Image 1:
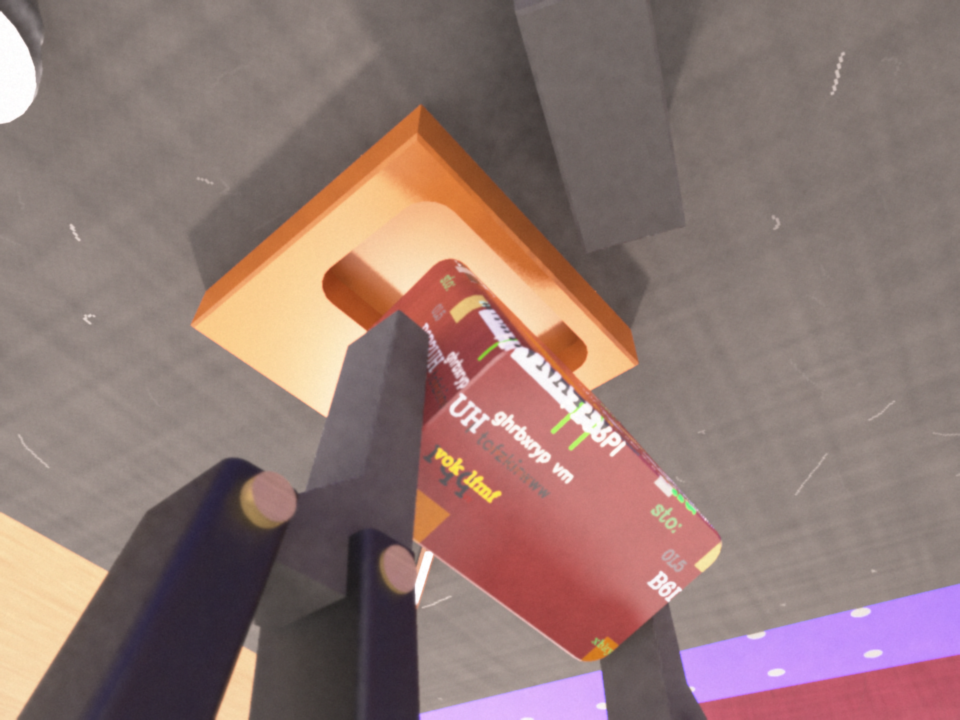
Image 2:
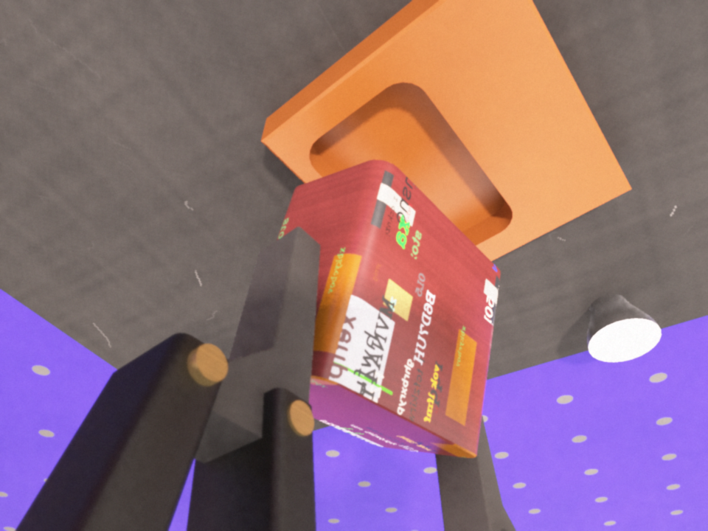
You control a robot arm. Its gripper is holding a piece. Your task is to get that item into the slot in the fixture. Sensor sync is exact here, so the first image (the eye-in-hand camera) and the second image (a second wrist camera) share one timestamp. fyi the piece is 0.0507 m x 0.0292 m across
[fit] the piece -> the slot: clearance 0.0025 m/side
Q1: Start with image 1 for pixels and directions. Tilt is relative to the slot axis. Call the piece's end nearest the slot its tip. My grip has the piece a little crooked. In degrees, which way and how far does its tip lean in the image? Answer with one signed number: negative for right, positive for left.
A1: 13°

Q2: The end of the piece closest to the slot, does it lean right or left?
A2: It leans left.

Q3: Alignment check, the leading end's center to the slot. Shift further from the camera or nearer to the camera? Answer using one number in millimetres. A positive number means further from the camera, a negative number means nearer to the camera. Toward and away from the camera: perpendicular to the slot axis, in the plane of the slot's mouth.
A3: -0.5

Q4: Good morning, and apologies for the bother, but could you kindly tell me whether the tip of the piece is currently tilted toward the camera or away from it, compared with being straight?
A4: Away

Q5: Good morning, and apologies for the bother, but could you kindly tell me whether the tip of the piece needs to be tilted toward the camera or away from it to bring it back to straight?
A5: Toward
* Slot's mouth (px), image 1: (460, 322)
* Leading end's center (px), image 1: (484, 390)
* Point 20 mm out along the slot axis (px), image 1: (458, 388)
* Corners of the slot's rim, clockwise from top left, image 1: (308, 284), (430, 188), (599, 357), (483, 423)
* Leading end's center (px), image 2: (401, 233)
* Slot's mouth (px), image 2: (415, 189)
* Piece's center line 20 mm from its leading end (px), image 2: (384, 308)
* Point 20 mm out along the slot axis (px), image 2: (422, 237)
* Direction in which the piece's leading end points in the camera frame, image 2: [0.24, -0.87, 0.44]
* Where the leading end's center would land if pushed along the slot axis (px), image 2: (397, 186)
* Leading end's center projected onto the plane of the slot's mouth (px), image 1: (484, 324)
